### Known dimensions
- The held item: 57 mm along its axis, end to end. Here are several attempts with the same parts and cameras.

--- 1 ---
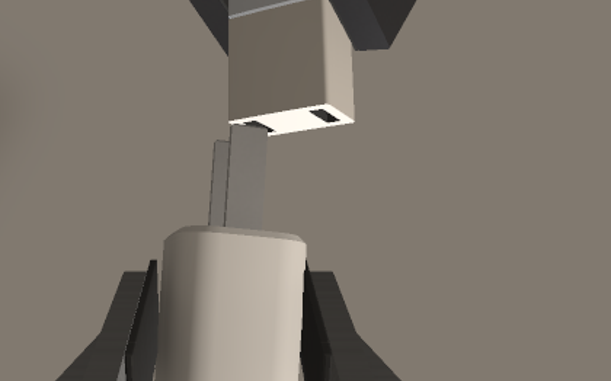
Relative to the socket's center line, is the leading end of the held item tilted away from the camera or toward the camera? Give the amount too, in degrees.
Toward, 2 deg
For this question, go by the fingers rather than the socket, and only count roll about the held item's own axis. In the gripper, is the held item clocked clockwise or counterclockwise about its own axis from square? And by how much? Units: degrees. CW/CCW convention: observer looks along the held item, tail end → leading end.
Clockwise, 14 deg
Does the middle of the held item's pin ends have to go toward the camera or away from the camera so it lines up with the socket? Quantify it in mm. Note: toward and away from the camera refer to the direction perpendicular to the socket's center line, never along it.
Toward, 5 mm
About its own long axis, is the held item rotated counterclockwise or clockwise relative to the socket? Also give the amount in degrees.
Counterclockwise, 44 deg

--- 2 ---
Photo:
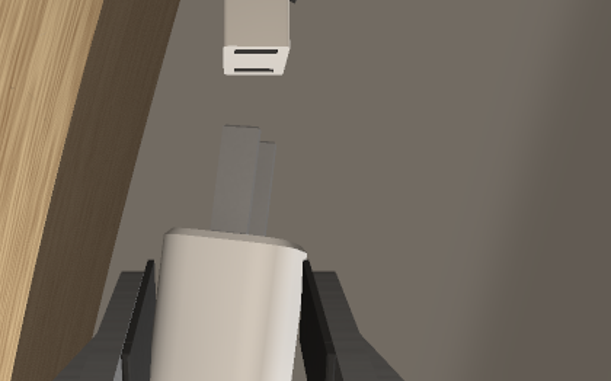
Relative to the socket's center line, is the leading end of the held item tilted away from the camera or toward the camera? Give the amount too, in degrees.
0 deg
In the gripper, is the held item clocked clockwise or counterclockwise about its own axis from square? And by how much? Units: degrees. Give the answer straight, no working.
Counterclockwise, 15 deg
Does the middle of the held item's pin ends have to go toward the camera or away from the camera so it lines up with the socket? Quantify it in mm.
Away, 2 mm
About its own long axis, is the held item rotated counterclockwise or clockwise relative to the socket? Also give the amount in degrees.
Counterclockwise, 15 deg

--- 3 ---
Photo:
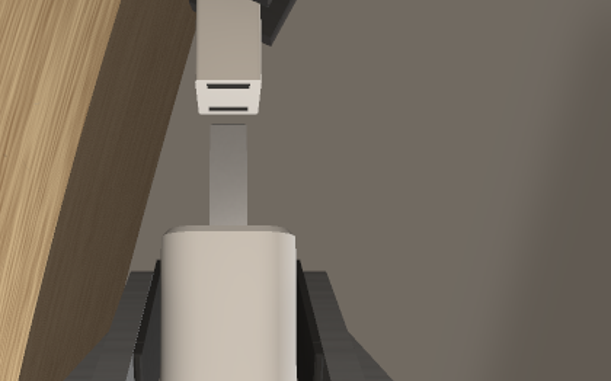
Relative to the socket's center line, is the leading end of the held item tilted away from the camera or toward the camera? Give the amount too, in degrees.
0 deg
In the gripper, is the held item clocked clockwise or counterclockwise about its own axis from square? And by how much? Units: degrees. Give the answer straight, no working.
0 deg
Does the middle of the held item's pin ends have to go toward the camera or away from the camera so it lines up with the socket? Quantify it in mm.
0 mm
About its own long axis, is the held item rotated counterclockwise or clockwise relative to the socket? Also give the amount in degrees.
0 deg

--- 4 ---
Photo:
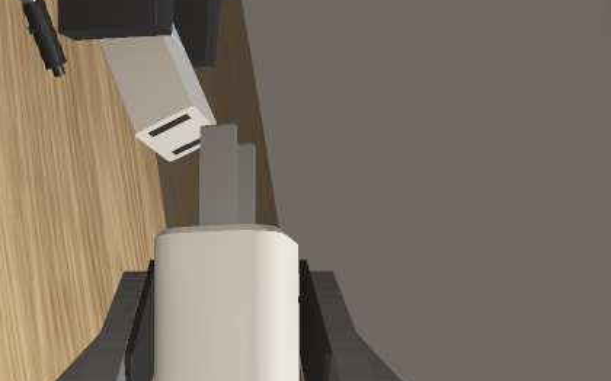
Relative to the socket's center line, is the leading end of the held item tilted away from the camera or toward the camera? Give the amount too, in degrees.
Toward, 4 deg
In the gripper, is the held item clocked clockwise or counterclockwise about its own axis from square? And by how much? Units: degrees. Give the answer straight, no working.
Counterclockwise, 16 deg
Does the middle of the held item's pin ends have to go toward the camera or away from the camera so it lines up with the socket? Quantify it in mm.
Toward, 2 mm
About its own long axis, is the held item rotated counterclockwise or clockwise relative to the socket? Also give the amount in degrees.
Counterclockwise, 1 deg
